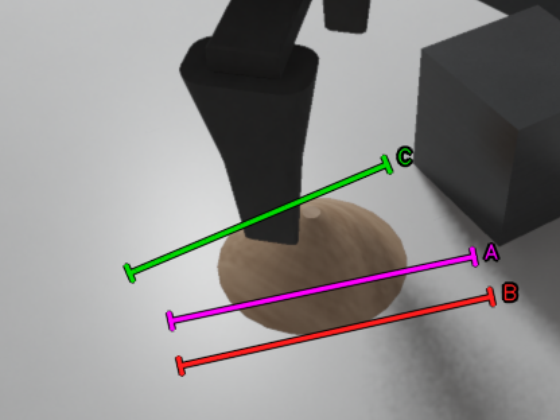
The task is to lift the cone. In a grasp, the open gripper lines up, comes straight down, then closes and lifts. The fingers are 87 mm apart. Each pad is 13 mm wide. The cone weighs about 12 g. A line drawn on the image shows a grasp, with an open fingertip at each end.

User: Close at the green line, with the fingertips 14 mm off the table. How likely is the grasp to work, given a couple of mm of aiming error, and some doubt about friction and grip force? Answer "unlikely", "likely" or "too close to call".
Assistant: unlikely
